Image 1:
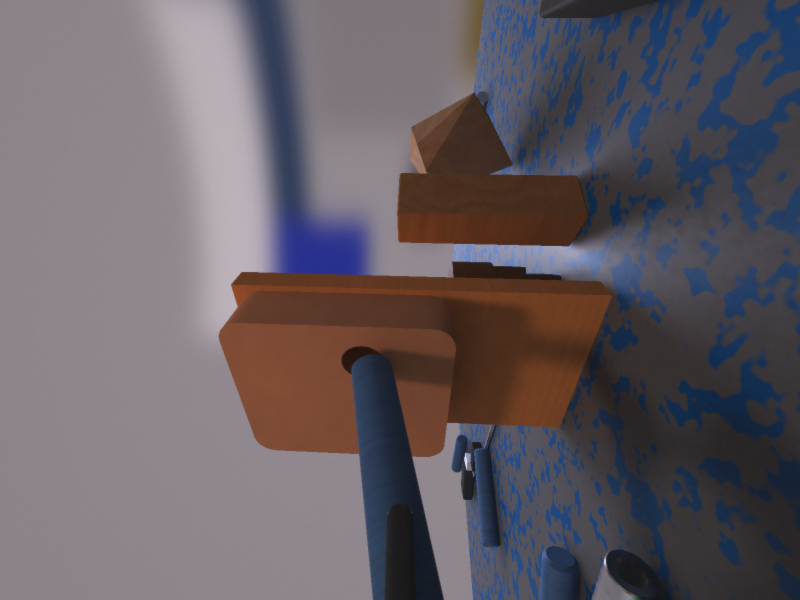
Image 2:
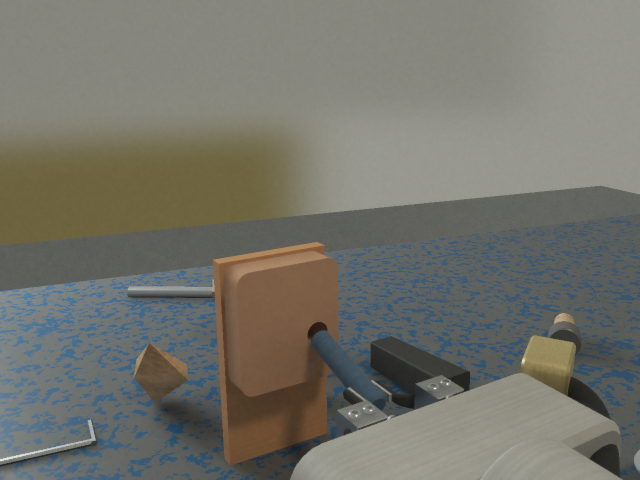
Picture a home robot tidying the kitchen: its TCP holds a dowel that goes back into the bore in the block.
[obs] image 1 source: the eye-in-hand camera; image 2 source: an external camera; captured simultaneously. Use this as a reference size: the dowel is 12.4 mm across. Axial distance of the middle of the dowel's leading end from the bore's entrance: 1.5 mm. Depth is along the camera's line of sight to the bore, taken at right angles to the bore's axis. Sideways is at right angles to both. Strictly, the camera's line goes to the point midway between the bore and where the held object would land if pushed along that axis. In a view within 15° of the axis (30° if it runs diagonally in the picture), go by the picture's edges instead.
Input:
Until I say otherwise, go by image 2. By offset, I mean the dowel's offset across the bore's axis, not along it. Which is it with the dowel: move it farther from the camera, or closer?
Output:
Move it closer to the camera, 2 mm.
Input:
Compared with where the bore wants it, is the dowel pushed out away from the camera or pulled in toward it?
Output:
Pushed out
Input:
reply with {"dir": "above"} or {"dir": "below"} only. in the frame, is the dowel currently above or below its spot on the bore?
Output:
{"dir": "below"}
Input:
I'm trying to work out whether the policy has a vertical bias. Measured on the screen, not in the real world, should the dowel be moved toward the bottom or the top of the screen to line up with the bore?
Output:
Top
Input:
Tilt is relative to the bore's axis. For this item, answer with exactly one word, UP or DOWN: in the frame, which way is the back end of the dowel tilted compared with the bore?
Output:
DOWN
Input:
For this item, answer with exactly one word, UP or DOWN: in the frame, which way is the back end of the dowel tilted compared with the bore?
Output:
DOWN
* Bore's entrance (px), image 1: x=362, y=362
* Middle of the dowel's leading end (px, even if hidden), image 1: x=371, y=365
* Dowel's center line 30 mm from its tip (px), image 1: x=385, y=457
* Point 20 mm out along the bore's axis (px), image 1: x=352, y=416
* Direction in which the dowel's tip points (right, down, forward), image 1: [-0.18, -0.58, 0.79]
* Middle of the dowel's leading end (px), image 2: x=319, y=338
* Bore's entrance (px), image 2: x=317, y=333
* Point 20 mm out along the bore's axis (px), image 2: x=336, y=345
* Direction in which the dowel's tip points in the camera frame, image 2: [-0.47, -0.43, 0.77]
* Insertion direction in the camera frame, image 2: [-0.51, -0.21, 0.83]
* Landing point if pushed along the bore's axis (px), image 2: x=318, y=337
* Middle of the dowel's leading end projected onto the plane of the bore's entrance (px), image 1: x=371, y=362
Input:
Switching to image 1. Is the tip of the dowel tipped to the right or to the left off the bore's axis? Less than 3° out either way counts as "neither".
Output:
Left
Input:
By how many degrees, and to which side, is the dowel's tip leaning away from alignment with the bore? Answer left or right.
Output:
13 degrees, left
